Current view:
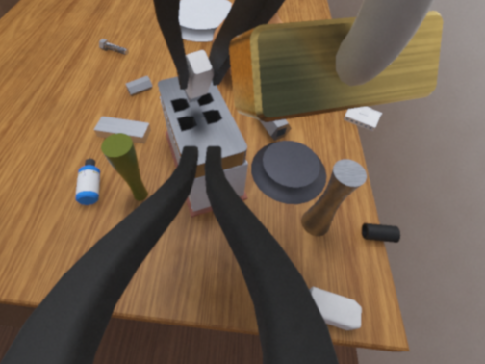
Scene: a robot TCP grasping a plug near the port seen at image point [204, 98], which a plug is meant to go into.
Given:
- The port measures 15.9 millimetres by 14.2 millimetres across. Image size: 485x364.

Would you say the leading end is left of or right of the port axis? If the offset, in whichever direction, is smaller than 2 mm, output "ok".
Left
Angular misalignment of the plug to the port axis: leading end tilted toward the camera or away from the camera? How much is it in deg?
Away, 26°
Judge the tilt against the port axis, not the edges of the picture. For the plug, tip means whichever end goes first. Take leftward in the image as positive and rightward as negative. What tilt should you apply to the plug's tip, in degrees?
-8°
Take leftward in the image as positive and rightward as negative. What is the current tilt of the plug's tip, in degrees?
8°
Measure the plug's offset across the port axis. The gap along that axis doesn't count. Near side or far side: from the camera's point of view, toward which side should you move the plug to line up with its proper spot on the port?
Far side
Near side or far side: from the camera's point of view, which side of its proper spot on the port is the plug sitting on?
Near side
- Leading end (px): (192, 93)
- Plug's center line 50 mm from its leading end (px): (198, 67)
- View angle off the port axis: 47°
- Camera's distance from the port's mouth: 28.5 cm
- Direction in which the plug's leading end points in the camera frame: [-0.18, 0.19, 0.97]
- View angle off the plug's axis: 24°
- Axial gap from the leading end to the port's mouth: 12.6 mm
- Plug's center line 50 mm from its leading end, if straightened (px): (187, 45)
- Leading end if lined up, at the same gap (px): (204, 88)
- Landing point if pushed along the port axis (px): (193, 103)
